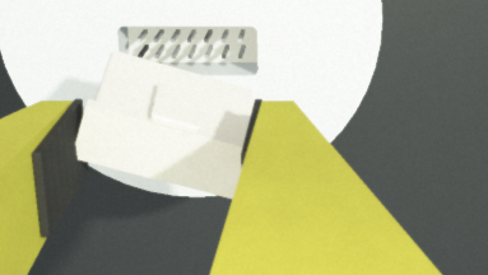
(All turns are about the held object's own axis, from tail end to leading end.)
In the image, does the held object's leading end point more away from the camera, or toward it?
Away
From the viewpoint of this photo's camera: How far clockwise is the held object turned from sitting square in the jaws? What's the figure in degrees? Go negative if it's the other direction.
20
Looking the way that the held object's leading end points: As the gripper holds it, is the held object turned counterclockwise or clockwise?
Clockwise
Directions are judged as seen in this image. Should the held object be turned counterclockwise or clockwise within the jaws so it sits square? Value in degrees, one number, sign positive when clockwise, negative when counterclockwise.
-20
